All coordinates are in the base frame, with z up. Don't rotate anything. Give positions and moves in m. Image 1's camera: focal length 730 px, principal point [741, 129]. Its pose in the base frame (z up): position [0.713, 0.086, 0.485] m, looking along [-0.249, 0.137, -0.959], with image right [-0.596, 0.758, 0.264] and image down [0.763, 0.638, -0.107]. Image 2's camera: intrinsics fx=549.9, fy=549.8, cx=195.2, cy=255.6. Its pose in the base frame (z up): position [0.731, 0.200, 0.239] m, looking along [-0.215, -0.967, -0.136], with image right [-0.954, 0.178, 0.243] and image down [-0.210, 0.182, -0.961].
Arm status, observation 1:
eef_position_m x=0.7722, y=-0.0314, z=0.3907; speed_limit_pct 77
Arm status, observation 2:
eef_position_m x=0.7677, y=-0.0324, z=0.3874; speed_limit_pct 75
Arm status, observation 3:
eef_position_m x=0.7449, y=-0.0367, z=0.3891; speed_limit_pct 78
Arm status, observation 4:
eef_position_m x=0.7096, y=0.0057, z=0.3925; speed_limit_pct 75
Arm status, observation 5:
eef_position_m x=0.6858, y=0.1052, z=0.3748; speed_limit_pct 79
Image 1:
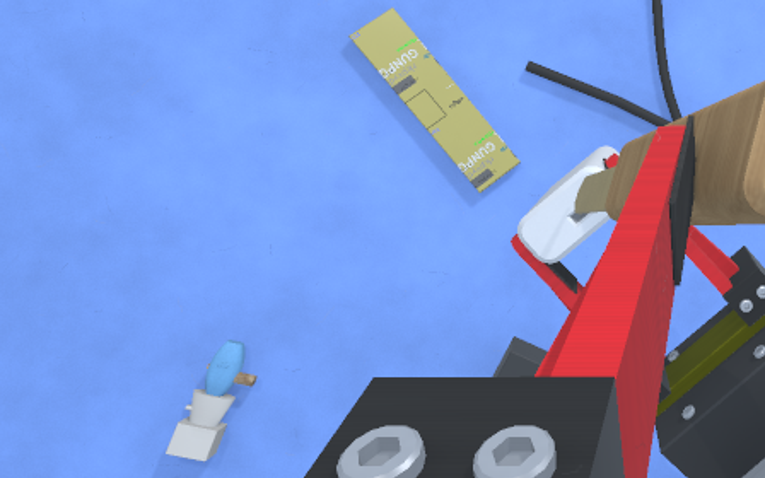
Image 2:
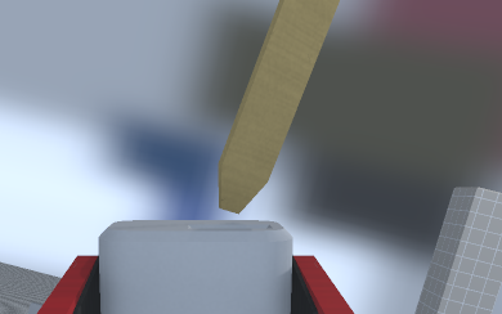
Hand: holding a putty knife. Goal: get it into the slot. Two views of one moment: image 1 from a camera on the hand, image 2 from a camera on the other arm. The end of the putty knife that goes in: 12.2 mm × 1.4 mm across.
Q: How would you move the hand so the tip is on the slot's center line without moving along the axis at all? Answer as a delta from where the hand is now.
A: x=0.0011, y=0.0054, z=-0.0003

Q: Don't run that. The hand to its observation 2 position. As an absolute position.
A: x=0.7677, y=-0.0324, z=0.3874
